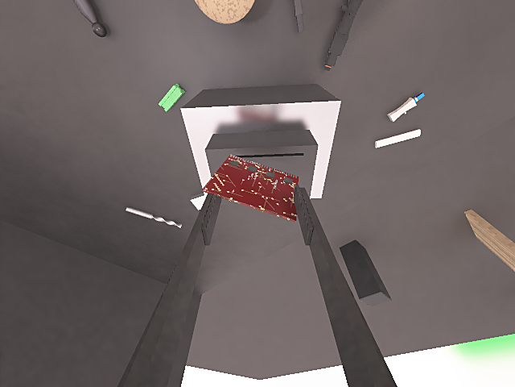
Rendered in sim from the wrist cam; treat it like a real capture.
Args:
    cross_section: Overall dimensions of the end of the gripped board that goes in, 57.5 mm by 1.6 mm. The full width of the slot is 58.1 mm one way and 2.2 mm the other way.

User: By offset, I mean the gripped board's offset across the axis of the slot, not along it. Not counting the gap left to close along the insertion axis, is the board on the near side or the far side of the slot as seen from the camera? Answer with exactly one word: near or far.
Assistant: far

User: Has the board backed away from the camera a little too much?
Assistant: Yes

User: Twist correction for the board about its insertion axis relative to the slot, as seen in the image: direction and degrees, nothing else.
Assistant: counterclockwise 17°

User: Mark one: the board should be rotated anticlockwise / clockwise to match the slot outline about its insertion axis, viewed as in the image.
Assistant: anticlockwise

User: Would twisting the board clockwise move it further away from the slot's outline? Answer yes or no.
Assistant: Yes

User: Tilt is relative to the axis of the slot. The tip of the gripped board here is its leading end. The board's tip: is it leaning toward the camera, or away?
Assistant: away

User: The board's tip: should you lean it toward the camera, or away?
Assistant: toward

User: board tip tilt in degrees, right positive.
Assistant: 11

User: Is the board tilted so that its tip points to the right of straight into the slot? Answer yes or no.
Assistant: yes

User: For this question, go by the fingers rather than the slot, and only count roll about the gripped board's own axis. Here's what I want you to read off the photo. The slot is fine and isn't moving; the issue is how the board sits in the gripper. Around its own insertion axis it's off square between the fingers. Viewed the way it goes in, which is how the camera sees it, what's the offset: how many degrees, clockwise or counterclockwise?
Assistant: 14 degrees clockwise

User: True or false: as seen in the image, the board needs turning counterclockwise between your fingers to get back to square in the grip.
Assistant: True

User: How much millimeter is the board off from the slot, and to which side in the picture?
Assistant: 5.0 mm to the left

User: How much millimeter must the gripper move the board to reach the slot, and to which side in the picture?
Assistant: 5.0 mm to the right
